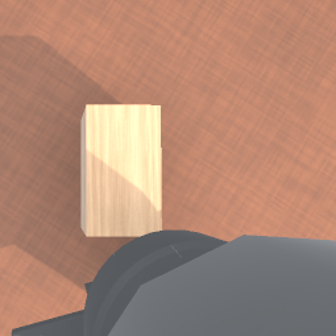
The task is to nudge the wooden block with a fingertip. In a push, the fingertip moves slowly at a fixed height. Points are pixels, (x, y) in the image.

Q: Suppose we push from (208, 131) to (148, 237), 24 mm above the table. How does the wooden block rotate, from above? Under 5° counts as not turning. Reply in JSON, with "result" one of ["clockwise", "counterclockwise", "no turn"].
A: {"result": "clockwise"}
